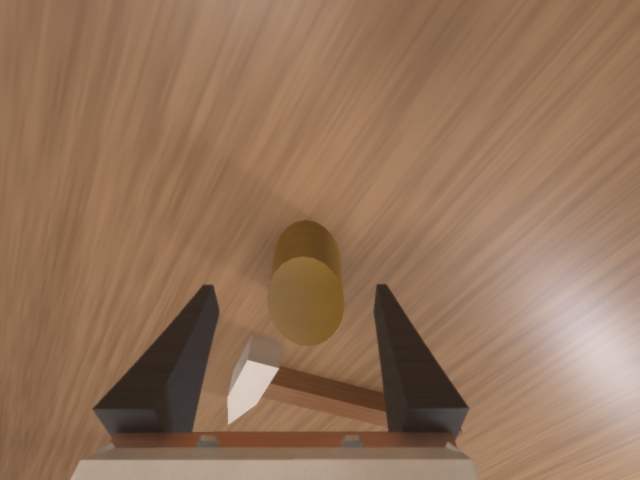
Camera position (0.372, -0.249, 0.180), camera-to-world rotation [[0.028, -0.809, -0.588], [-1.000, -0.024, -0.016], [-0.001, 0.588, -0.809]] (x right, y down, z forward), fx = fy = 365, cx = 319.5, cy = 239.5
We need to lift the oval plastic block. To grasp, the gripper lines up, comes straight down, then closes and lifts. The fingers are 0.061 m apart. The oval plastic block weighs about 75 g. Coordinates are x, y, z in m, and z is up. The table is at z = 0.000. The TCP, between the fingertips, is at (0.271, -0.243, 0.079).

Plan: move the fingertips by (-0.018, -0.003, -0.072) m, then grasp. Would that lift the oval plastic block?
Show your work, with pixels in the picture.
Open fingertips: (254, 231) and (361, 230)
Their height above the table: 0.007 m
Way in: clear.
The fingers overlap it by 0.027 m from their tips.
Width at the pads: 0.033 m
Once gripped, the pads press on it about 25° from head-on.
Weight: about 75 g
Center of mass: (306, 285), 0.031 m horizontally from the middle of where it's gripped
The pads can hold that.
Answer: Yes

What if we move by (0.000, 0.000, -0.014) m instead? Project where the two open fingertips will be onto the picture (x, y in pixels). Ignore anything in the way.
(224, 274) and (371, 274)

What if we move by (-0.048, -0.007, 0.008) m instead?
(243, 389) and (380, 388)

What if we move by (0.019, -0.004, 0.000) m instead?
(221, 259) and (393, 258)

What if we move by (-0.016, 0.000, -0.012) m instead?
(228, 304) and (367, 303)

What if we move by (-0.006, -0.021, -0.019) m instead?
(275, 277) and (415, 277)

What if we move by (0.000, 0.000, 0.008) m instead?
(211, 313) and (377, 313)

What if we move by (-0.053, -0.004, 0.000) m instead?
(239, 378) and (369, 378)
